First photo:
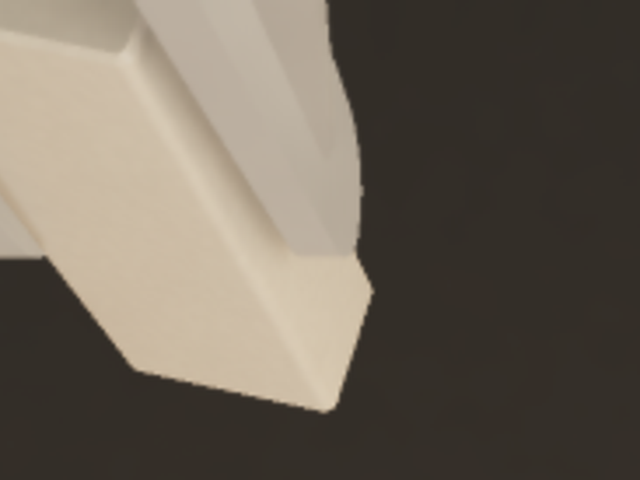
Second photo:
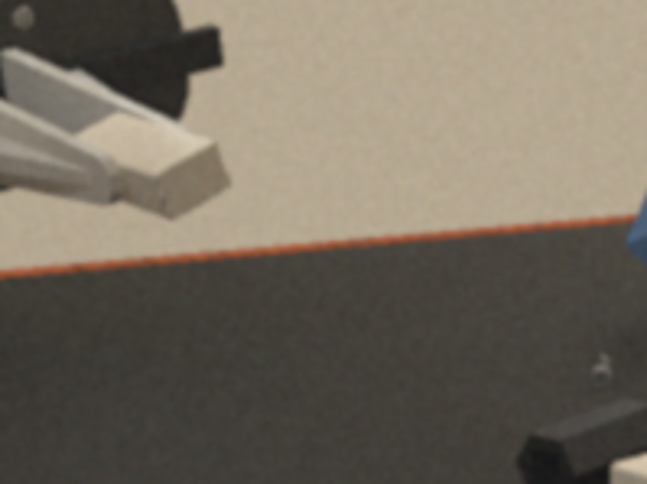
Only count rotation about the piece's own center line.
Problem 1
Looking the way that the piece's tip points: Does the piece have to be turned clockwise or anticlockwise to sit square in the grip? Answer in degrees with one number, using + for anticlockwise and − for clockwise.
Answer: 13
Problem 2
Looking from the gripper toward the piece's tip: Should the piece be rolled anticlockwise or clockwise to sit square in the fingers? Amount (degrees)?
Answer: Anticlockwise, 13 degrees
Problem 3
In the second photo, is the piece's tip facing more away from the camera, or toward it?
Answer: Toward
